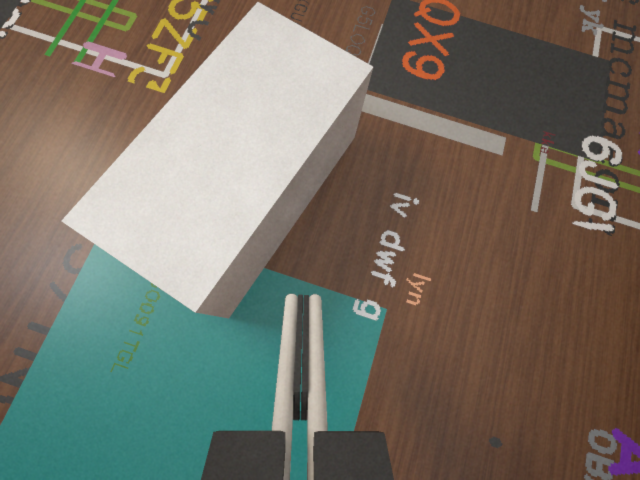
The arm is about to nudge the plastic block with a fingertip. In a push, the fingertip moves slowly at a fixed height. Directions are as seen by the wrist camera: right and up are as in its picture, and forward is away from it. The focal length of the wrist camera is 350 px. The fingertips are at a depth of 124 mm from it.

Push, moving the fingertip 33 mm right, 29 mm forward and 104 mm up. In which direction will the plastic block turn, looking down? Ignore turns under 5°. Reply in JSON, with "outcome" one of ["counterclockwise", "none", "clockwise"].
{"outcome": "none"}

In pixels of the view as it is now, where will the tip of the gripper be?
(381, 57)

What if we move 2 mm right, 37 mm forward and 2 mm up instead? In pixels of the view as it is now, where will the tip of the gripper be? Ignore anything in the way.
(311, 286)

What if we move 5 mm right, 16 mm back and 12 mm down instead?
(317, 356)

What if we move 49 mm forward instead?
(307, 288)

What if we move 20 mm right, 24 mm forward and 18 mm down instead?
(353, 338)
